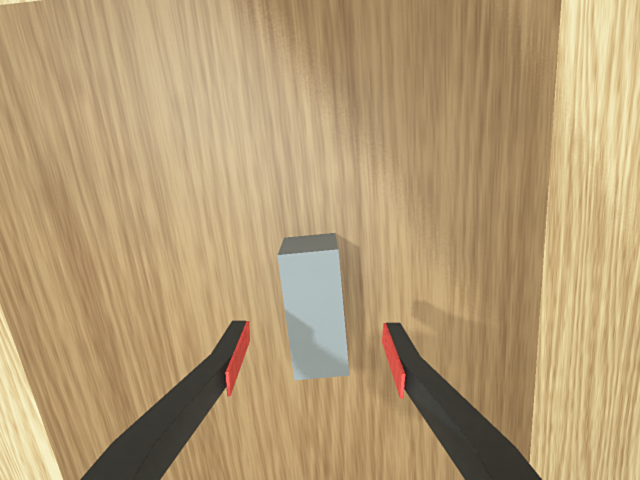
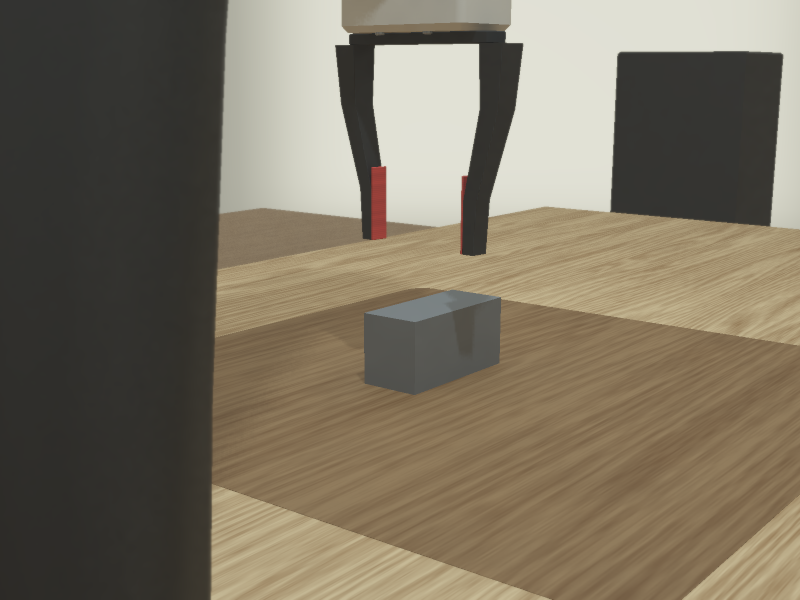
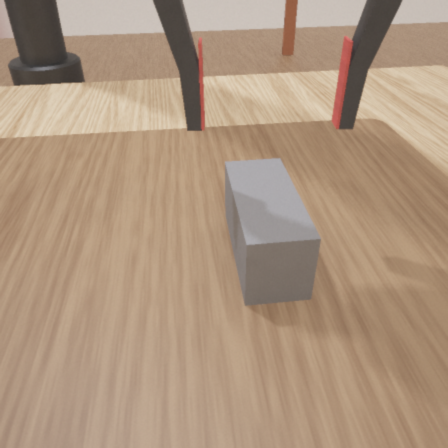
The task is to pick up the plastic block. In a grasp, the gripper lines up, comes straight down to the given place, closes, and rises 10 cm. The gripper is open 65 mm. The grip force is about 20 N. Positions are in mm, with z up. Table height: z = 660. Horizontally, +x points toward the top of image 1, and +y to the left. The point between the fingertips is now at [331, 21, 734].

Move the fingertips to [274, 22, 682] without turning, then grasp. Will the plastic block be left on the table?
Yes.
